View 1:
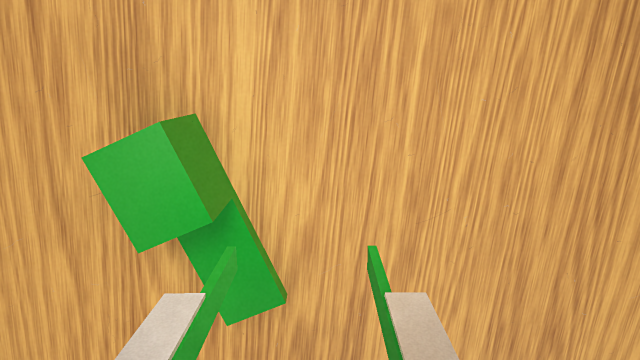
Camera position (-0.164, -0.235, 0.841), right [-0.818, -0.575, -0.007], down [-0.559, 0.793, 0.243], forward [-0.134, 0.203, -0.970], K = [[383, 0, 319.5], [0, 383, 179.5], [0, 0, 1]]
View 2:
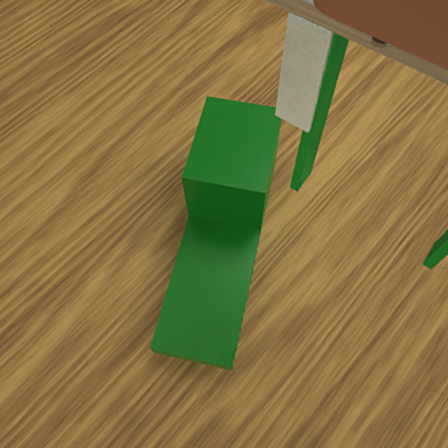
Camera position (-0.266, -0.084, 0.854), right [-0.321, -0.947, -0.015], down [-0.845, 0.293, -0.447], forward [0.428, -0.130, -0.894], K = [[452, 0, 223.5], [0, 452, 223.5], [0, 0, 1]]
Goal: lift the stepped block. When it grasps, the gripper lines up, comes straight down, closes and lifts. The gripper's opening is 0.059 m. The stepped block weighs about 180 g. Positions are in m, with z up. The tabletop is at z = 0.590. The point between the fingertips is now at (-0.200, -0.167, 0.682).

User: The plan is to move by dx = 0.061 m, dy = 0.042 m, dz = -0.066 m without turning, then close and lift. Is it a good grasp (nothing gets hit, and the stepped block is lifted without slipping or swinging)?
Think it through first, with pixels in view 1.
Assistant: Open fingertips: (141, 210) and (236, 209)
Their height above the table: 0.026 m
Way in: clear.
The fingers overlap it by 0.031 m from their tips.
Width at the pads: 0.051 m
Once gripped, the pads press on it about 10° from head-on.
Weight: about 180 g
Center of mass: (185, 199), 0.006 m horizontally from the middle of where it's gripped
The pads can hold that.
Answer: Yes

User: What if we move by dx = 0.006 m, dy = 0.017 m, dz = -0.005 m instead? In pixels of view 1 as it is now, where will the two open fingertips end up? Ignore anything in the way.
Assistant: (210, 274) and (334, 273)

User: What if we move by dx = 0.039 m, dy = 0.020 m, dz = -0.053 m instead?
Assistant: (183, 207) and (284, 207)

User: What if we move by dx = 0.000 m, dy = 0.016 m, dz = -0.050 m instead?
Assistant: (240, 241) and (341, 240)

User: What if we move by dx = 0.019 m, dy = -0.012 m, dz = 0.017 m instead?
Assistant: (201, 228) and (350, 227)

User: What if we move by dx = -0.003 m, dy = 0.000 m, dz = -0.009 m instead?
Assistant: (246, 253) and (370, 252)

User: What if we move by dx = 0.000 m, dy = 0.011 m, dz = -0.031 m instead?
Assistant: (239, 246) and (348, 246)

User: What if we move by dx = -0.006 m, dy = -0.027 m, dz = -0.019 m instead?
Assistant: (285, 206) and (405, 205)
